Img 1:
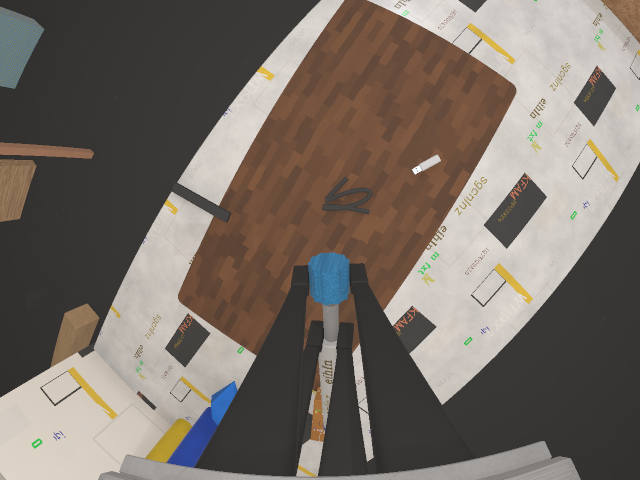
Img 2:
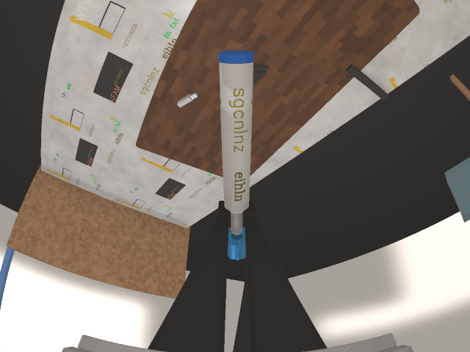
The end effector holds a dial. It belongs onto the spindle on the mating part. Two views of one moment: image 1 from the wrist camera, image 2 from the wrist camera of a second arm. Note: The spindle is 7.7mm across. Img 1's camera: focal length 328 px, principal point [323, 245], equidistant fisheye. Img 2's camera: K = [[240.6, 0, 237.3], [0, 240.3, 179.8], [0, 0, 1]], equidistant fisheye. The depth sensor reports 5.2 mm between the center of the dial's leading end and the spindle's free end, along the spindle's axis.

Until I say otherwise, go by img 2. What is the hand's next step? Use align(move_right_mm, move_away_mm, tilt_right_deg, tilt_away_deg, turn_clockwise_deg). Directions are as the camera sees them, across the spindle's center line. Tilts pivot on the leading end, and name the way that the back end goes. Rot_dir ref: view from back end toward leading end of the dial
align(0.0, 0.0, 0, 0, 0)
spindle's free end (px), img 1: [330, 302]
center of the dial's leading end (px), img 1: [329, 293]
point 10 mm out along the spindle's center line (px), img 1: [329, 285]
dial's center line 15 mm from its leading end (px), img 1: [329, 266]
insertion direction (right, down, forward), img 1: [0.04, 0.89, 0.45]
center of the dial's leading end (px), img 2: [236, 235]
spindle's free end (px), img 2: [236, 230]
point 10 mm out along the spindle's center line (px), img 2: [236, 239]
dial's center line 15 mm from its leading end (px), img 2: [236, 248]
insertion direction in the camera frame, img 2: [0.00, -0.81, -0.59]
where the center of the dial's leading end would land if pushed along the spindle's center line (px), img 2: [236, 230]
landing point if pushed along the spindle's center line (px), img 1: [330, 302]
